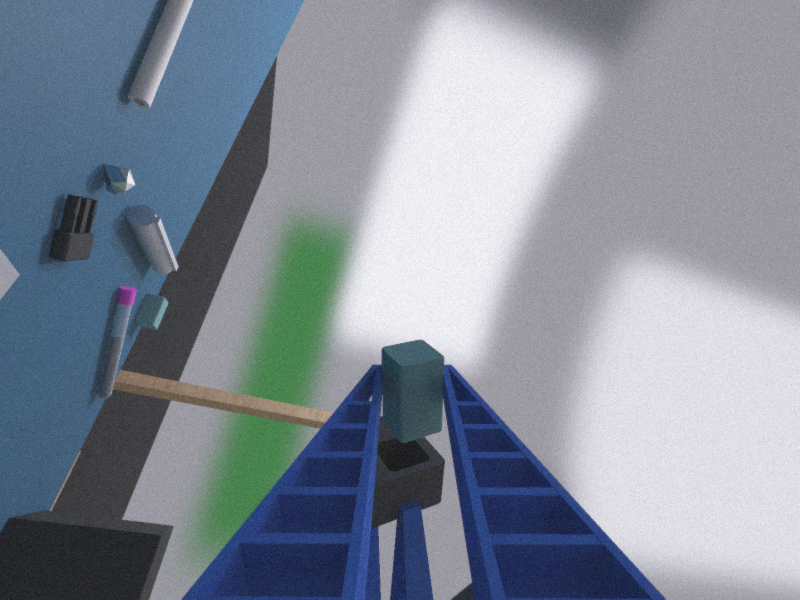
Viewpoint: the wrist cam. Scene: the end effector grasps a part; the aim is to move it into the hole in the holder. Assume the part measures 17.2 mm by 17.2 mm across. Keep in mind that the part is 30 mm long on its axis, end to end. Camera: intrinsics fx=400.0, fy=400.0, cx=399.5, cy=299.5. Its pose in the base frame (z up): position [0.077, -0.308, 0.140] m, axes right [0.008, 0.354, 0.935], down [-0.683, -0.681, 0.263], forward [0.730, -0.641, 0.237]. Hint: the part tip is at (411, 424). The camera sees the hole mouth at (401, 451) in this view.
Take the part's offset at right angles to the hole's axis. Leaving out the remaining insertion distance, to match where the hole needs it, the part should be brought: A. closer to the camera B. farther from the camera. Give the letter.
B
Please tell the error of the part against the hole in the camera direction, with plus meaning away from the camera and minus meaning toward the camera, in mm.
-8.9 mm
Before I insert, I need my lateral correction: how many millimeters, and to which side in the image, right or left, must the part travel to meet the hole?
3.5 mm, left
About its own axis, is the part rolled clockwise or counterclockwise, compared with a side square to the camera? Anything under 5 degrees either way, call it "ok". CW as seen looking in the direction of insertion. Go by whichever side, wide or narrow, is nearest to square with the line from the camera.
counterclockwise
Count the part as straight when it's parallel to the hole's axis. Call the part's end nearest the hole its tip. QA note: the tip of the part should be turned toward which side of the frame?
Left
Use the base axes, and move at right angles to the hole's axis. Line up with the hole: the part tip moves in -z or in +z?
-z
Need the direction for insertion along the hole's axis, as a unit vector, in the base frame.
[-0.44, -0.85, 0.27]
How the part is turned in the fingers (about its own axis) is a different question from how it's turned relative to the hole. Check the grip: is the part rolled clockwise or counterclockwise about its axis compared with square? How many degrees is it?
counterclockwise, 26 degrees
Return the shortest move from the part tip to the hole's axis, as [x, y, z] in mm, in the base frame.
[8.1, -4.7, -1.5]
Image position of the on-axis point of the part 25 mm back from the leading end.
(412, 363)
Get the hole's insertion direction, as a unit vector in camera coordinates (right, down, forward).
[-0.05, 0.96, 0.29]
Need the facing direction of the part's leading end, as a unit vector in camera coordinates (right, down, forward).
[0.00, 0.95, 0.31]
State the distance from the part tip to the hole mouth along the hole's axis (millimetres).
19.0 mm
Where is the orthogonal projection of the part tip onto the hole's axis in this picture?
(403, 410)
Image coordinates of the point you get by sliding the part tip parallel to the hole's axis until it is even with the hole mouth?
(408, 467)
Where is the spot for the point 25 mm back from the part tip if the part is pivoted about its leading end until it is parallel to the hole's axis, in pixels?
(415, 362)
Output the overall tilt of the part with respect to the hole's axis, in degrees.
3 degrees
